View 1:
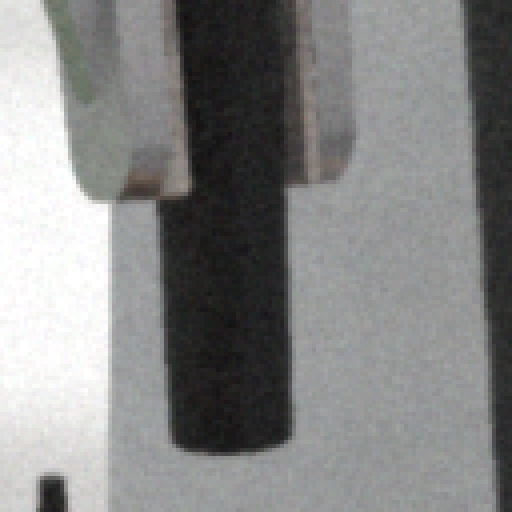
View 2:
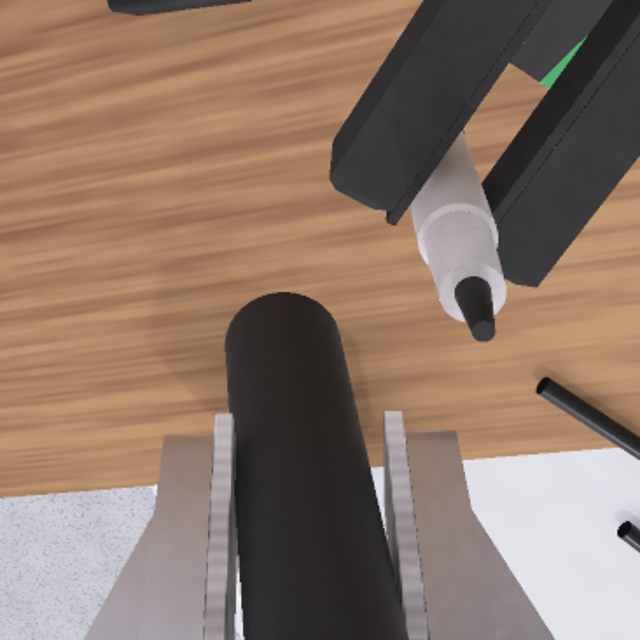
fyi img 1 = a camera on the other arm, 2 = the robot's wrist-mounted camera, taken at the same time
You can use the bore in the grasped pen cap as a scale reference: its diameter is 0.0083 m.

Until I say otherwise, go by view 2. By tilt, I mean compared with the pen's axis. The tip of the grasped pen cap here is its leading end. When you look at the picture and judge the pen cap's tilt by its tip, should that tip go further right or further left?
The tip should go further right.
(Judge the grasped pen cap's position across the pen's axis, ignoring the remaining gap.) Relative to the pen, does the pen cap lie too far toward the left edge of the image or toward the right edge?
It lies too far toward the left edge.
